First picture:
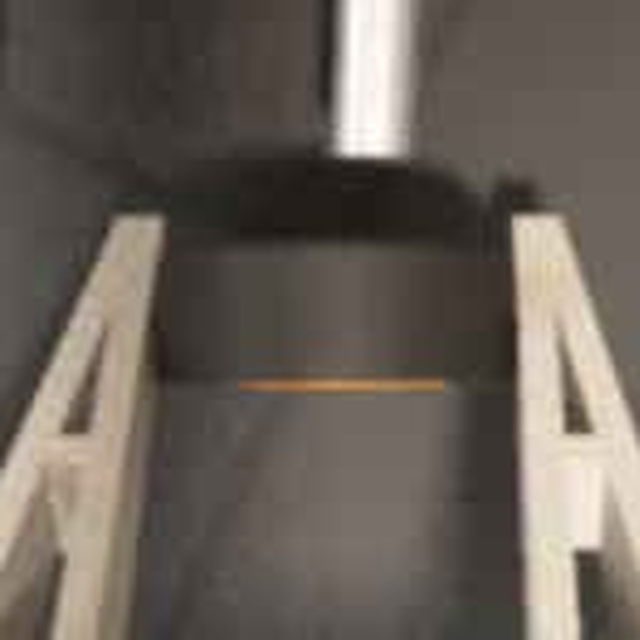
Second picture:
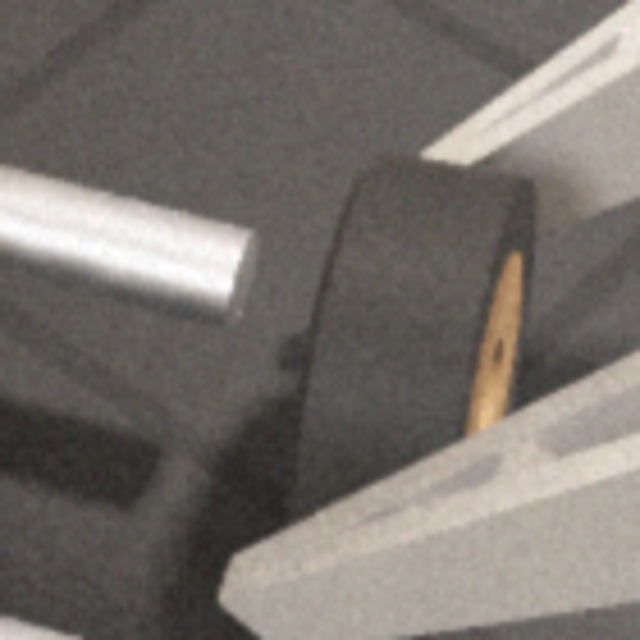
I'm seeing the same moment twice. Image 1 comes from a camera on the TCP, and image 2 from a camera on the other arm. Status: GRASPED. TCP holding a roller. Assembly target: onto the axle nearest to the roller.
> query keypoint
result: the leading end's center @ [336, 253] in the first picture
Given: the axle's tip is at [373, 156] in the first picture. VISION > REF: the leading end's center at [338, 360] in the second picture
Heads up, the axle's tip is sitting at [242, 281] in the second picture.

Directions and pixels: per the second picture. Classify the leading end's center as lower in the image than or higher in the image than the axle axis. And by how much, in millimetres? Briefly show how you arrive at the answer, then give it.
Leading end at [338, 360], axle at [242, 281]
Gap along the axis ≈ 7.6 mm
Pushed straight on, it lands at [229, 331]
Its miss has a component of 52.3 px down in the image
Scale that way ≈ 15.03 px/mm
Offset = 52.3 / 15.03 = 3.5 mm
So: 3.5 mm lower
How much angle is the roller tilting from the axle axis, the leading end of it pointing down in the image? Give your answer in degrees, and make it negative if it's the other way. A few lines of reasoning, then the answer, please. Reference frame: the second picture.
Leading end at [338, 360]
10 mm back along its center line: [486, 389]
If it were straight, that would be at [484, 399]
The difference has a component of 10.1 px up in the image
At about 15.29 px/mm, that's 10.1 / 15.29 = 0.7 mm
Its back end leans asin(0.7 / 10) = 4° that way, so its leading end points down in the image
So: 4
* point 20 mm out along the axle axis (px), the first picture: [362, 413]
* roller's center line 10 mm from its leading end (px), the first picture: [335, 380]
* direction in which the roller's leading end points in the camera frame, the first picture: [0.00, -1.00, 0.09]
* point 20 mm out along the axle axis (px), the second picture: [532, 357]
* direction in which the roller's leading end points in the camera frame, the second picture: [-0.96, -0.17, 0.22]
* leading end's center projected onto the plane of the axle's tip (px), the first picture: [339, 157]
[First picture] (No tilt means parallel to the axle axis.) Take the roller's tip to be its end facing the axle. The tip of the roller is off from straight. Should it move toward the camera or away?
toward
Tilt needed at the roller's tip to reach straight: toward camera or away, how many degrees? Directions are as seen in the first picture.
Toward, 3°
